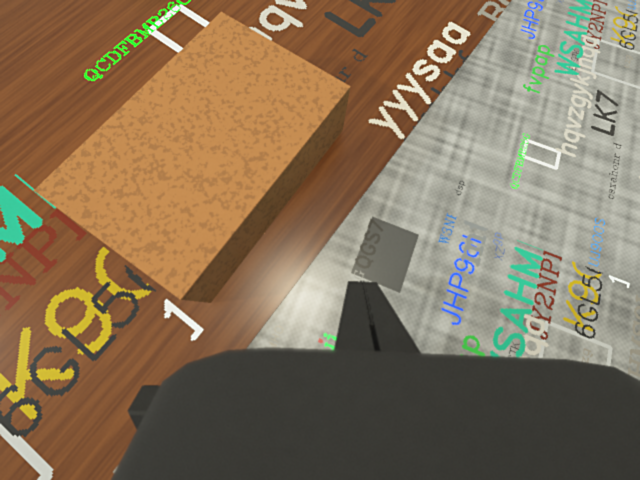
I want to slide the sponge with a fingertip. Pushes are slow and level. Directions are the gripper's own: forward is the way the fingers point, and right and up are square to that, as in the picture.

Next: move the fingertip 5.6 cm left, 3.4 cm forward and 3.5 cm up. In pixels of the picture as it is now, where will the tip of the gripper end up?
(220, 153)

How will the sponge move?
It slides along with almost no turn.

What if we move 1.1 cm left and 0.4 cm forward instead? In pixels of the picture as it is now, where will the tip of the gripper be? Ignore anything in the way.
(328, 277)
